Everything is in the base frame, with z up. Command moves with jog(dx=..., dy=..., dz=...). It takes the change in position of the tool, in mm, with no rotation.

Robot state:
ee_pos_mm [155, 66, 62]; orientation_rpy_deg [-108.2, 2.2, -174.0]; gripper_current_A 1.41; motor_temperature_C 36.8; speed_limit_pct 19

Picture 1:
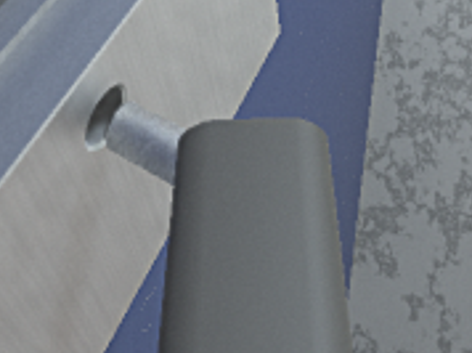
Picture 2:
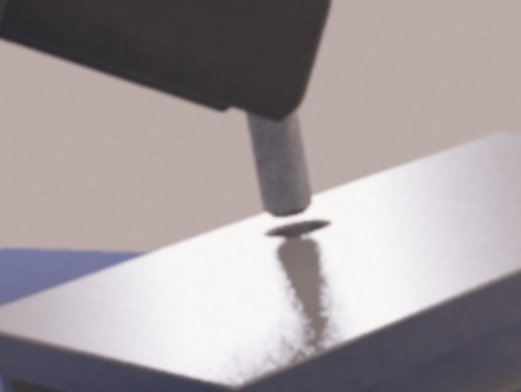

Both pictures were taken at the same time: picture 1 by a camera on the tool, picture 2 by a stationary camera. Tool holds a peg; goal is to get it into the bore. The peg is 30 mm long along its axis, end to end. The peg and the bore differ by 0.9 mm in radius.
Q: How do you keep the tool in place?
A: jog(dx=0, dy=0, dz=0)
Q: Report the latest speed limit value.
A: 19%
